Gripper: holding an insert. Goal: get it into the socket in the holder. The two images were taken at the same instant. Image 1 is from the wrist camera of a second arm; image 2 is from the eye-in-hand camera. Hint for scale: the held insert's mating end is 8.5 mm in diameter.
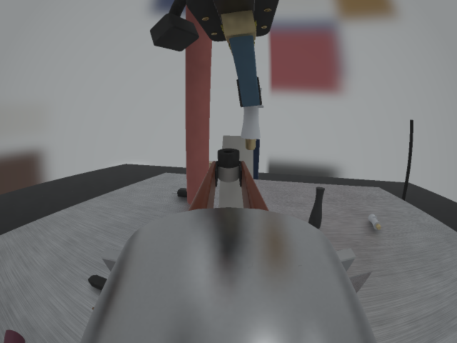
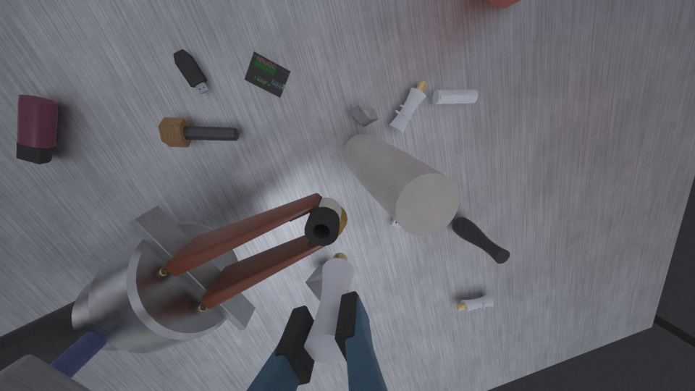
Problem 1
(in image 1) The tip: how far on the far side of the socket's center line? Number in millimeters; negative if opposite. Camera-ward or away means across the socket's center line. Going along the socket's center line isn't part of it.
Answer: +2.4
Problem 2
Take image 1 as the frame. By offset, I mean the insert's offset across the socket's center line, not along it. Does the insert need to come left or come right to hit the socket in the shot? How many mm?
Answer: Left, 17.6 mm
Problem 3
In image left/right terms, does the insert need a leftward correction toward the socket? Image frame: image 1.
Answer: Yes
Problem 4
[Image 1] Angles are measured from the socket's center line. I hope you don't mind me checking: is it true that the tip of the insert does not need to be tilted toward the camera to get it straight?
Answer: No
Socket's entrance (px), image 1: (228, 151)
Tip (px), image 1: (250, 148)
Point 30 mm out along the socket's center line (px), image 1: (228, 113)
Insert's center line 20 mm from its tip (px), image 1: (250, 124)
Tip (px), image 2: (340, 257)
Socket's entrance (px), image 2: (321, 231)
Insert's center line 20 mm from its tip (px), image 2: (336, 286)
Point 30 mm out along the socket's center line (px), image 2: (310, 273)
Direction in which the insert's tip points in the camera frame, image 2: [0.07, -0.42, 0.91]
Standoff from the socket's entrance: 1.7 mm
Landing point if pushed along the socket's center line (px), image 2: (340, 255)
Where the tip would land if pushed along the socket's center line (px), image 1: (250, 150)
